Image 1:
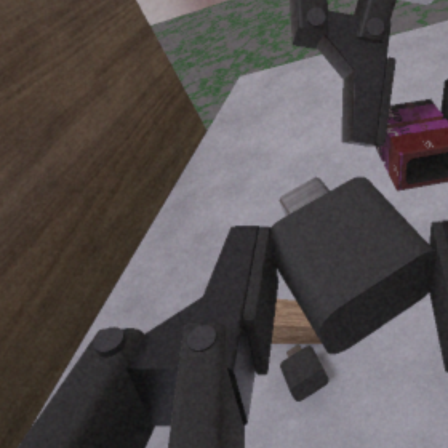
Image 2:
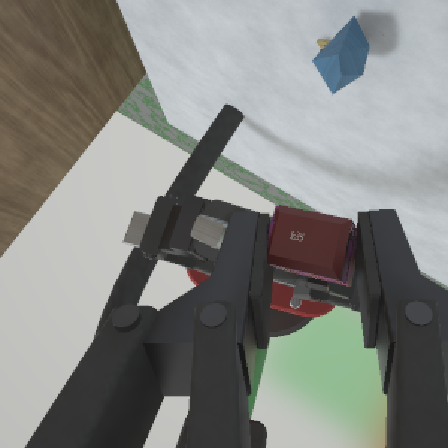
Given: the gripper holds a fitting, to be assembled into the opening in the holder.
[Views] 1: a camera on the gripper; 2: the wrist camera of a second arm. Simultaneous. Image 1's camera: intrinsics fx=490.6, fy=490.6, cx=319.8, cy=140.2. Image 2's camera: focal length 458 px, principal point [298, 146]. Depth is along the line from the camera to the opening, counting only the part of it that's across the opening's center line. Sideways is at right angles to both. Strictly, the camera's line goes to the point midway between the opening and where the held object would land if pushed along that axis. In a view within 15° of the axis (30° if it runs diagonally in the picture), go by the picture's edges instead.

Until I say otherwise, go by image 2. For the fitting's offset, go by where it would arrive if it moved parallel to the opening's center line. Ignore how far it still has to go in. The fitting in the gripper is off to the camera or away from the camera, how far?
Away from the camera, 32.8 mm.
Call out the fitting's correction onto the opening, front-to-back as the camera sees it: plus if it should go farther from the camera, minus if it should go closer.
-32.8 mm
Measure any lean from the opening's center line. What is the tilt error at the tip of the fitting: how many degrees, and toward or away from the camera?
17° away from the camera
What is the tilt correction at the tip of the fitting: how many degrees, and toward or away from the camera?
17° toward the camera
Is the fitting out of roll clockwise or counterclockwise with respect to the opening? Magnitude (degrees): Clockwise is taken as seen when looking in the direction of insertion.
Counterclockwise, 9 degrees
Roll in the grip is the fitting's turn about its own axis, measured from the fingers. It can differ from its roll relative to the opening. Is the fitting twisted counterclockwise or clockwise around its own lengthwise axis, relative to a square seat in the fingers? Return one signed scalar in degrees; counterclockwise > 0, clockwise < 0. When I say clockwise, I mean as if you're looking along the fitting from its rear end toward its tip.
7
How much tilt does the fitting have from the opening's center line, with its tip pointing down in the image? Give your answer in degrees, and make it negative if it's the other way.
9
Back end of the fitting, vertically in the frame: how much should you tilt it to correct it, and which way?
9°, down
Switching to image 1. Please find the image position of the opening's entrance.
[430, 168]
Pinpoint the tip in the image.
[301, 194]
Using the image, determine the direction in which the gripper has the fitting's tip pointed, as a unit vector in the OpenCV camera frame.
[-0.50, -0.55, 0.67]
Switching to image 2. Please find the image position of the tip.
[206, 230]
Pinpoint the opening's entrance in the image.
[323, 253]
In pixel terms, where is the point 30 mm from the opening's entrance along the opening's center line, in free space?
[338, 265]
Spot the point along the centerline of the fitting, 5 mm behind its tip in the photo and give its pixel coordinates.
[218, 233]
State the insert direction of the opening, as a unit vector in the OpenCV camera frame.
[-0.21, -0.34, -0.92]
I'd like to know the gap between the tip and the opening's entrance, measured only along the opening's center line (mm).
2.0 mm
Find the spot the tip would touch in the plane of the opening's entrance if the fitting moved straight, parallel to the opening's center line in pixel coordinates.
[203, 229]
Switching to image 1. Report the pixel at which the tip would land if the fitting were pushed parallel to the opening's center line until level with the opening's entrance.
[299, 189]
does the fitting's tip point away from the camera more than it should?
no
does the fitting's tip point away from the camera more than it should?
no
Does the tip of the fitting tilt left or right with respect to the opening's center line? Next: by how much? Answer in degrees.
Left, 16 degrees
